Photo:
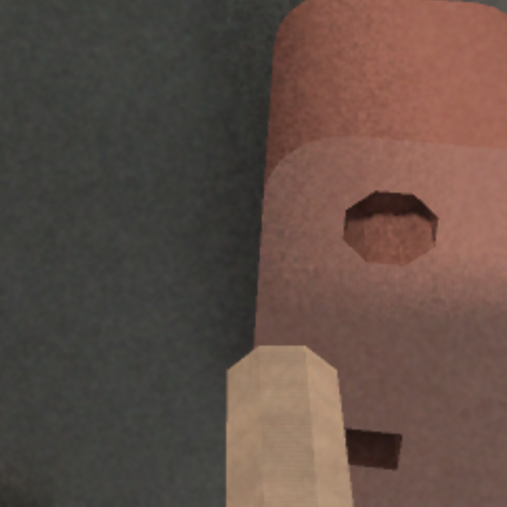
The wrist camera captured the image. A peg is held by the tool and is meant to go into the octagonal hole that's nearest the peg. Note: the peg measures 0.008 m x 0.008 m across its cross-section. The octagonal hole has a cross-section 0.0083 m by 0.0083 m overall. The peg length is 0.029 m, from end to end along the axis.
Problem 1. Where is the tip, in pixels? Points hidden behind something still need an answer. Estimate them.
(281, 387)
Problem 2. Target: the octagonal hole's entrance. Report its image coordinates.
(390, 229)
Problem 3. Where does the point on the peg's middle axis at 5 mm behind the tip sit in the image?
(285, 449)
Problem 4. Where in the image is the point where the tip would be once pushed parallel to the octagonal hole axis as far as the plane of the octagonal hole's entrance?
(287, 216)
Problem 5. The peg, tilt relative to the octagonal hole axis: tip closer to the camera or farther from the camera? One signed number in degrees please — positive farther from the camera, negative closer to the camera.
+2
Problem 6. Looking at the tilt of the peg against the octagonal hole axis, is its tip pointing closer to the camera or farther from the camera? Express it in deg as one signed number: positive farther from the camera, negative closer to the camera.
+2
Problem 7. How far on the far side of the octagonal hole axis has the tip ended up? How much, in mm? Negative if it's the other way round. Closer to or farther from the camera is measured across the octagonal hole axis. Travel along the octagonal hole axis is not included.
-1.3
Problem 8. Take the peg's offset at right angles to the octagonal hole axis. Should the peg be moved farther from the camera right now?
Yes
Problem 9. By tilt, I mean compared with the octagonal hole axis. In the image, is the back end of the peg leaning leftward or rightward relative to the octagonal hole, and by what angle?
Rightward, 4°
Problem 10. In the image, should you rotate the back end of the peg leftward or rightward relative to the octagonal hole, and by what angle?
Leftward, 4°
